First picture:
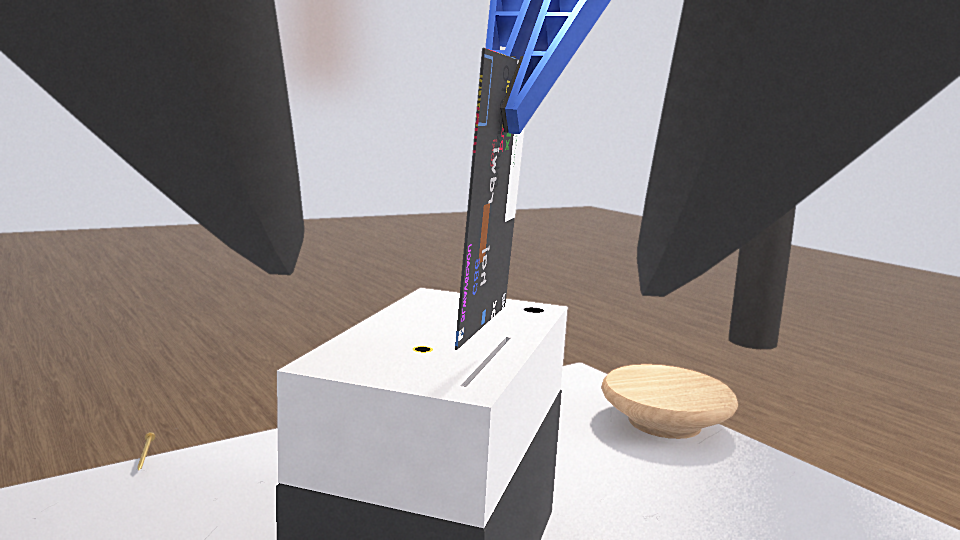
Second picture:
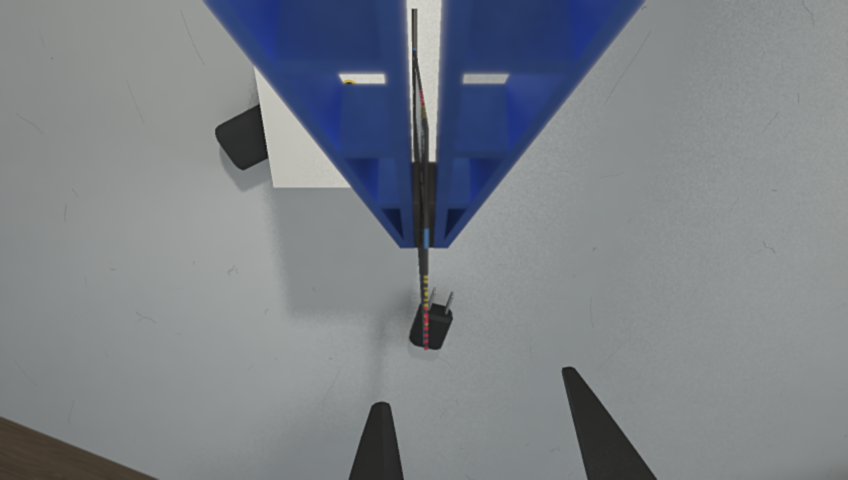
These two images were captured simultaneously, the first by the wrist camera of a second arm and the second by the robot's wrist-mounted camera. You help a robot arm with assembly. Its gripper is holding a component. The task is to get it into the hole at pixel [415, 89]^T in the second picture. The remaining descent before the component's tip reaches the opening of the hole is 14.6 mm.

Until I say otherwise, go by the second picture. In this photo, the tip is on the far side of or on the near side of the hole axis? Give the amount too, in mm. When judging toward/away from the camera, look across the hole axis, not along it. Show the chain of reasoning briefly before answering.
The second picture: tip at [414, 127], hole at [415, 89]
The first picture: tip at [482, 326], hole at [488, 359]
Let g be the gap along the axis, d the offset away from the second picture's camera, and s the offset to the right in the second picture
s ≈ 0.6 mm
In the second picture it looks 12.7 mm out along the axis: 0.24 g + 0.97 d - 0.01 s = 12.7
In the first picture it looks 10.7 mm out along the axis: 0.94 g - 0.31 d - 0.11 s = 10.7
Solving: g = 14.6 mm, d = 9.5 mm
Answer: Far side, 9.5 mm
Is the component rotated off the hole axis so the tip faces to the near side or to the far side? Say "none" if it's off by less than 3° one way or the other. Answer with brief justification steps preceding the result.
Tip at [414, 127]
50 mm back along its center line: [420, 184]
If it were straight, that would be at [412, 184]
The difference has a component of 0.9 px to the near side
At about 3.38 px/mm, that's 0.9 / 3.38 = 0.3 mm
Its back end leans asin(0.3 / 50) = 0° that way
Answer: none
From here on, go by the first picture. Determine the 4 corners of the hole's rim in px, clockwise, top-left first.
[505, 337], [511, 337], [466, 386], [460, 385]
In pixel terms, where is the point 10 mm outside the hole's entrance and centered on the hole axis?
[489, 331]
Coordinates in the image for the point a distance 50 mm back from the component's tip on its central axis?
[497, 175]
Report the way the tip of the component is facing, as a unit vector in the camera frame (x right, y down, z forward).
[-0.09, 0.97, 0.22]
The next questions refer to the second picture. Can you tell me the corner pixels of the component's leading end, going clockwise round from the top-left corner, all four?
[412, 51], [415, 51], [416, 192], [414, 192]
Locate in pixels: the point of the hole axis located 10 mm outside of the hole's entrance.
[414, 96]
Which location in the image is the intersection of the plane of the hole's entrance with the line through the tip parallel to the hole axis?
[415, 115]
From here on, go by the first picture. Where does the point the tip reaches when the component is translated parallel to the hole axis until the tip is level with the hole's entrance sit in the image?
[480, 368]
